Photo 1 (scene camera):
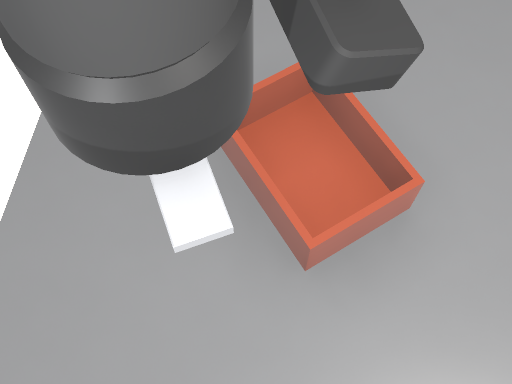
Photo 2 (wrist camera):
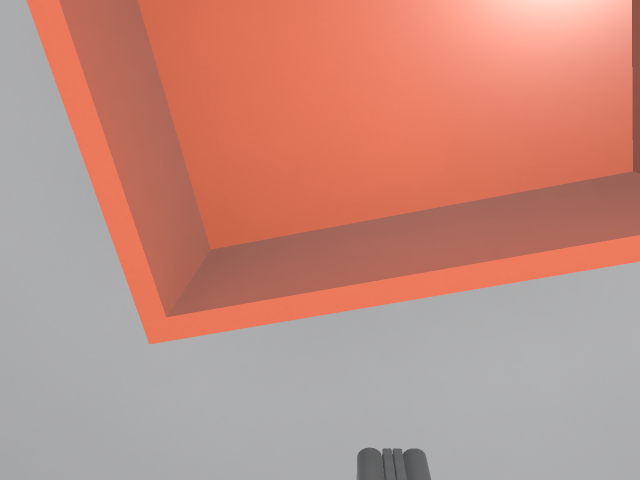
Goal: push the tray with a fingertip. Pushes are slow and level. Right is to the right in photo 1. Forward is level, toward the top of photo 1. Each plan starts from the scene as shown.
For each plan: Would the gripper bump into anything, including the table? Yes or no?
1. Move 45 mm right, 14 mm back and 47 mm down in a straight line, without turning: Yes
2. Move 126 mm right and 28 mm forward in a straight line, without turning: Yes
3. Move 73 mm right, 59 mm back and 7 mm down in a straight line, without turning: No
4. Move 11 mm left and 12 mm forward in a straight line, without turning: No
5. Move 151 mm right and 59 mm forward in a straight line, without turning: Yes
